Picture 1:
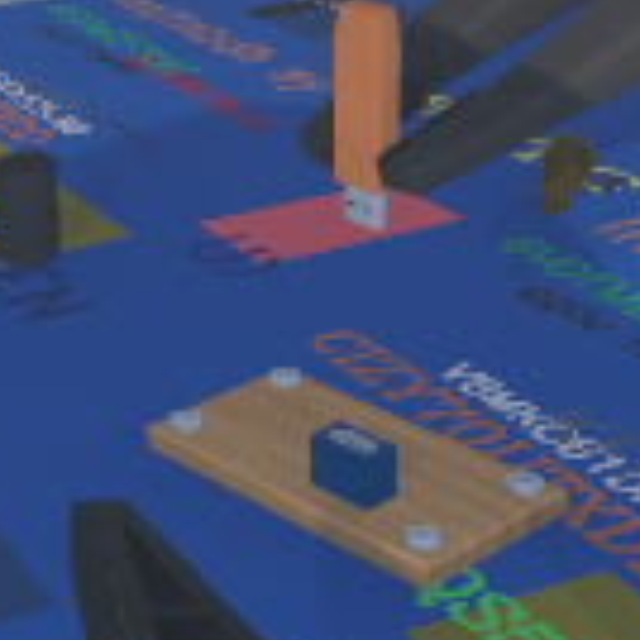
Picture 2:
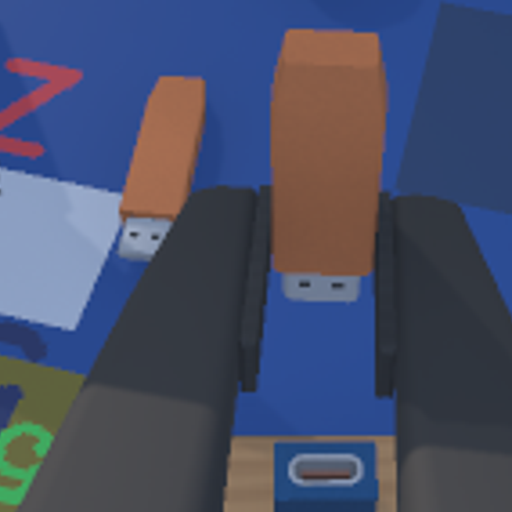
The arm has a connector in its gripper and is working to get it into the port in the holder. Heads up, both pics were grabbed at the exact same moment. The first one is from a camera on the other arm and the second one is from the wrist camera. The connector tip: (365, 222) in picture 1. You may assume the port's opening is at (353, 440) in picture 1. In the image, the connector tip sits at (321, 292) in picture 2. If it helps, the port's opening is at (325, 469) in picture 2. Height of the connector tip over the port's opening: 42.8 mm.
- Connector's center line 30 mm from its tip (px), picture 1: (366, 53)
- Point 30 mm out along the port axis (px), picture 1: (356, 288)
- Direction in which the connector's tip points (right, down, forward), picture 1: [0.08, 0.92, 0.39]
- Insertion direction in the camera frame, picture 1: [0.07, 0.92, 0.38]
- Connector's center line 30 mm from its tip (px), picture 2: (328, 110)
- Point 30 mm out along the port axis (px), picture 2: (332, 353)
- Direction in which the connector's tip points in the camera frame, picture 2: [-0.04, 0.74, 0.68]
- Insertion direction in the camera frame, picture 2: [-0.04, 0.73, 0.69]
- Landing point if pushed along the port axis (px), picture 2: (313, 469)
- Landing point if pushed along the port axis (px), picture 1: (360, 443)
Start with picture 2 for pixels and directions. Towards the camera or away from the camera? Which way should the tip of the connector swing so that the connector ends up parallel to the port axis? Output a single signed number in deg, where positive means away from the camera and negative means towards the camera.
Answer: 1
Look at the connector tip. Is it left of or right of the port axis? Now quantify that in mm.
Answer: Left, 1.7 mm
